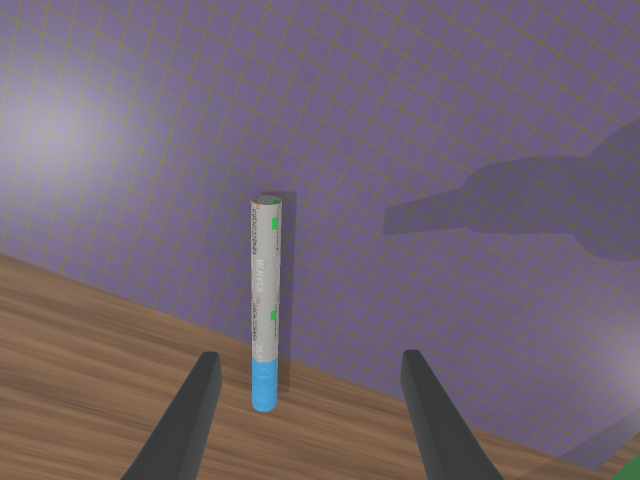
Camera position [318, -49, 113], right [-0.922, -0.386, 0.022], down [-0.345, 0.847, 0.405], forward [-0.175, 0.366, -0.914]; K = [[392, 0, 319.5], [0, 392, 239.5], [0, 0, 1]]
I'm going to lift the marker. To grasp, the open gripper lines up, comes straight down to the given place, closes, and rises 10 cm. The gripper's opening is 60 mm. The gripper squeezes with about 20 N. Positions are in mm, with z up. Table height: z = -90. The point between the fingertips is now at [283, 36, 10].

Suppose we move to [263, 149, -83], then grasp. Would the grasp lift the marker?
Yes.
